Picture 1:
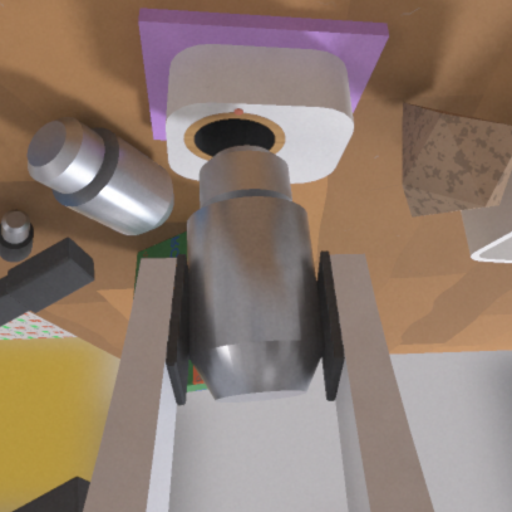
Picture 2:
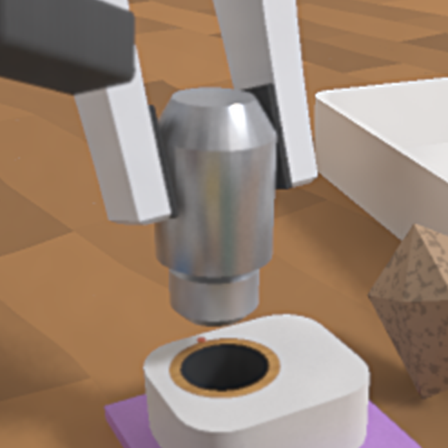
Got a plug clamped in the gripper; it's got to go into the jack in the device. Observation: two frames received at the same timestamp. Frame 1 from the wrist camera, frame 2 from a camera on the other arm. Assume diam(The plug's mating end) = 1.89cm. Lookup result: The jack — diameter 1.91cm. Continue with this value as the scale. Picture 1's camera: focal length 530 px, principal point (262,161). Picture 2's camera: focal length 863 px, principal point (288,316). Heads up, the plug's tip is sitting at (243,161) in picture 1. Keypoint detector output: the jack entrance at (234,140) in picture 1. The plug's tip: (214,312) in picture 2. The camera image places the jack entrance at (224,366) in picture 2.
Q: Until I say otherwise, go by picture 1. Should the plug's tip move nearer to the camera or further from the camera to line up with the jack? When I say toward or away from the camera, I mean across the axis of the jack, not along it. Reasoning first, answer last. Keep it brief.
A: Picture 1: tip at (243,161), jack at (234,140)
Picture 2: tip at (214,312), jack at (224,366)
Let g be the gap along the axis, d the offset away from picture 1's camera, and s the offset to the right in picture 1
s ≈ 1.8 mm
In picture 1 it looks 4.4 mm out along the axis: 0.86 g + 0.51 d = 4.4
In picture 2 it looks 11.7 mm out along the axis: 0.84 g - 0.48 d + 0.25 s = 11.7
Solving: g = 9.3 mm, d = -7.1 mm
So: Further
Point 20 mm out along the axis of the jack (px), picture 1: (234,220)
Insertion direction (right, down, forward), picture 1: [-0.03, -0.88, 0.48]
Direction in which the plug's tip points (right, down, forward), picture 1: [-0.08, -0.87, 0.48]
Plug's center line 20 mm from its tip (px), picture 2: (214,225)
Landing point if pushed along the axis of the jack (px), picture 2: (216,349)
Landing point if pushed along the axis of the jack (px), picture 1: (242,124)
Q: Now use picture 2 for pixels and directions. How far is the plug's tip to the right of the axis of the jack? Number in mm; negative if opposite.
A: -1.7
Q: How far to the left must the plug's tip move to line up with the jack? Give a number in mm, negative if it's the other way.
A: -1.7
